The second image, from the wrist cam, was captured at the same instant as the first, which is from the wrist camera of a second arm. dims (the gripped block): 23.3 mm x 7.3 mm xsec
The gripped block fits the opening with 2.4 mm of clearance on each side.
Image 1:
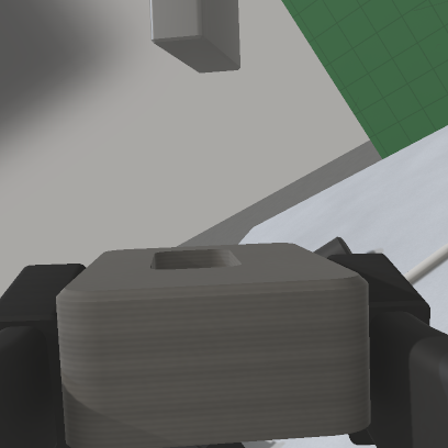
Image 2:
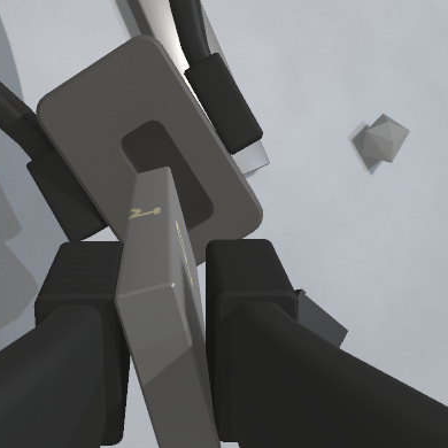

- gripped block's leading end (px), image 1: x=200, y=57
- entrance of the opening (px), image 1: x=193, y=258
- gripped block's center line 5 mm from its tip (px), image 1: x=198, y=23
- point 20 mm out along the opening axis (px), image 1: x=187, y=119
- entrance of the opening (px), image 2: x=167, y=177
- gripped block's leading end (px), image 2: x=166, y=223
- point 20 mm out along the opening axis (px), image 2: x=166, y=192
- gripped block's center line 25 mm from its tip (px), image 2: x=167, y=259
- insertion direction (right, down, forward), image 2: [-0.03, -0.24, 0.97]
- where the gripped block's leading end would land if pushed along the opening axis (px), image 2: x=168, y=197
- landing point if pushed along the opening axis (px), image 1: x=208, y=254

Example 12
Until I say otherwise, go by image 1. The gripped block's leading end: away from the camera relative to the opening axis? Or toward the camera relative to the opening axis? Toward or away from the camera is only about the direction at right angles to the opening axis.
away

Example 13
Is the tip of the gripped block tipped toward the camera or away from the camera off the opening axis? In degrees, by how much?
toward, 2°

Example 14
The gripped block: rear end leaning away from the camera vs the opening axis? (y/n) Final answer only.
yes

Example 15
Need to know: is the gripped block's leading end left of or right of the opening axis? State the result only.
right

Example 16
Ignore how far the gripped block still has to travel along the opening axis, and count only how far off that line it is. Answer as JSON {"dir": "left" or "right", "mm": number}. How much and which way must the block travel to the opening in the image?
{"dir": "left", "mm": 2.2}

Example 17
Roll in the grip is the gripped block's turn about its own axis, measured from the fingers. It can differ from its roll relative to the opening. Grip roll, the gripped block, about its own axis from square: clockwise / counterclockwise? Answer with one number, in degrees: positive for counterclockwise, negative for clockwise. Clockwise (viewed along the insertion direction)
14

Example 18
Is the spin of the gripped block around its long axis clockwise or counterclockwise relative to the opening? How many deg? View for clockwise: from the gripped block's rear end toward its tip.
clockwise, 18°

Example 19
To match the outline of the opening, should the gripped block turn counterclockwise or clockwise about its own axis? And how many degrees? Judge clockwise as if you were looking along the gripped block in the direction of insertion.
counterclockwise, 18°
